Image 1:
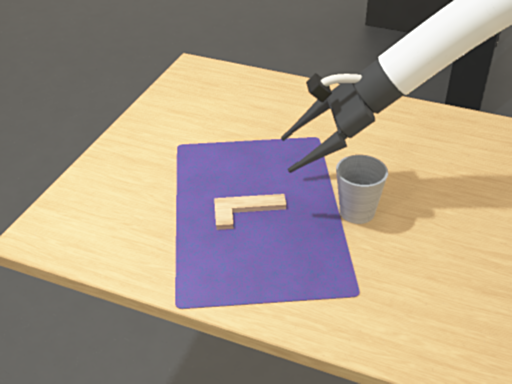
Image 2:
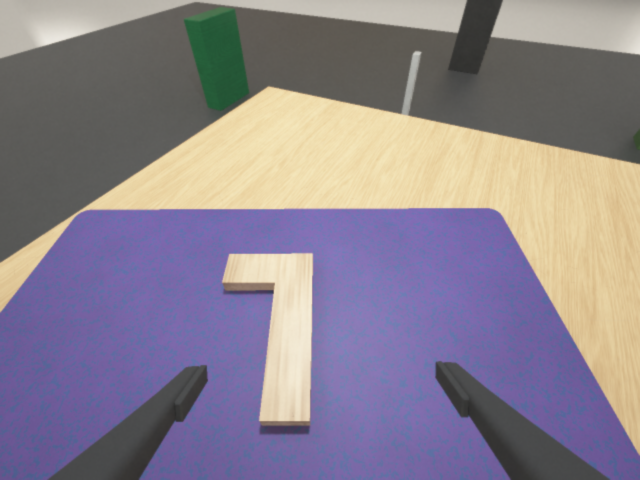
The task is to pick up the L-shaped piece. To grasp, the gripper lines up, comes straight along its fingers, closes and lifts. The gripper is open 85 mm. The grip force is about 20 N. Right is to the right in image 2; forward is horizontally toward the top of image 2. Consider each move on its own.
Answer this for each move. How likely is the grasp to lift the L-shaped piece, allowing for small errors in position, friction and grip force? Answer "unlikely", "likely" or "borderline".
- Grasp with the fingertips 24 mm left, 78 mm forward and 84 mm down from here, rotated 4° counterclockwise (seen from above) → likely
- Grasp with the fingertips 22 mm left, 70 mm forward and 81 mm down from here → unlikely
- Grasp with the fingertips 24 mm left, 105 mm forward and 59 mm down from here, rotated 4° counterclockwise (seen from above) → unlikely
